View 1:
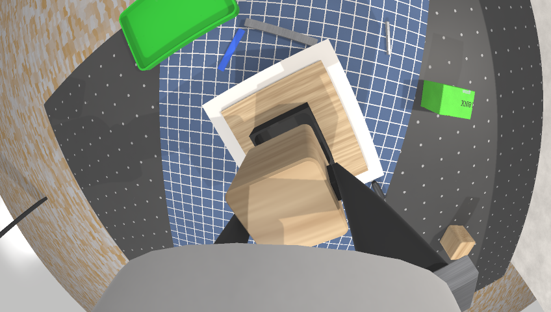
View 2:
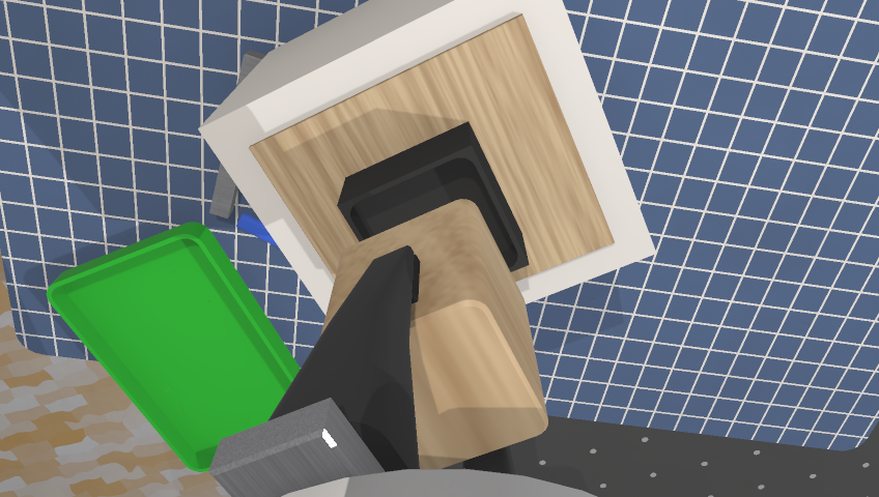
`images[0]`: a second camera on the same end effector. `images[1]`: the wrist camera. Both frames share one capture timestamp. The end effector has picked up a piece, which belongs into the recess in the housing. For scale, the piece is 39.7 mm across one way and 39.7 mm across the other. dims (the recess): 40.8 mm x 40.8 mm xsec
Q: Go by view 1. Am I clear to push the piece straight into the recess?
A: Yes. It's lined up and straight, so guide it straight in.
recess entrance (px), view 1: (292, 150)
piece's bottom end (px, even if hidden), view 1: (291, 166)
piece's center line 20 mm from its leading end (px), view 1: (290, 183)
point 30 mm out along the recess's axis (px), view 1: (291, 169)
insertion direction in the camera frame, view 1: [0.09, -0.38, 0.92]
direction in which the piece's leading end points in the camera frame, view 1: [0.09, -0.38, 0.92]
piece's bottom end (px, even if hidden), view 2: (434, 280)
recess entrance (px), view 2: (435, 236)
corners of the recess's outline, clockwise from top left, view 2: (344, 207), (468, 152), (522, 262), (406, 309)
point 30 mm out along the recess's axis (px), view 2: (434, 289)
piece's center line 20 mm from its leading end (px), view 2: (434, 323)
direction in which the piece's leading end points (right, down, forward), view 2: [0.00, -0.49, 0.87]
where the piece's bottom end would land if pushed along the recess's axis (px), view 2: (435, 236)
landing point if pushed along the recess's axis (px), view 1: (292, 150)
